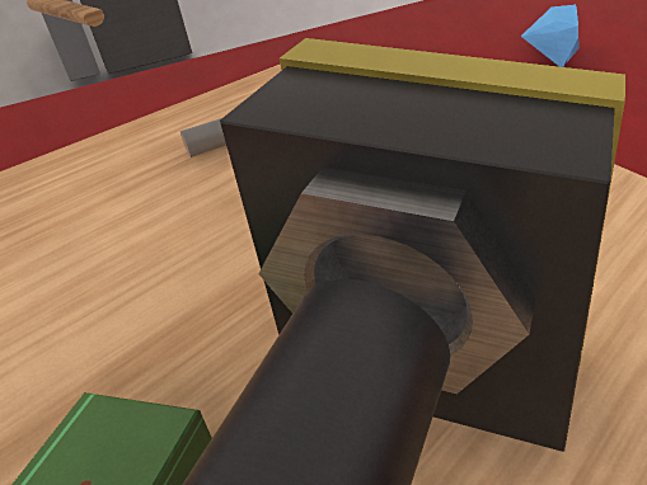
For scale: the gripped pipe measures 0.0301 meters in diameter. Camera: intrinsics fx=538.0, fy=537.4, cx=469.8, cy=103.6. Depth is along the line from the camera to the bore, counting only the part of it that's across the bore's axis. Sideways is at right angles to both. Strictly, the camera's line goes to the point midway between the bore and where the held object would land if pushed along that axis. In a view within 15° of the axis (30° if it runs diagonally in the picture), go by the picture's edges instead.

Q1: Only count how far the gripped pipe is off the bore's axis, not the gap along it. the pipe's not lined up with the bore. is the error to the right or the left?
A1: to the right
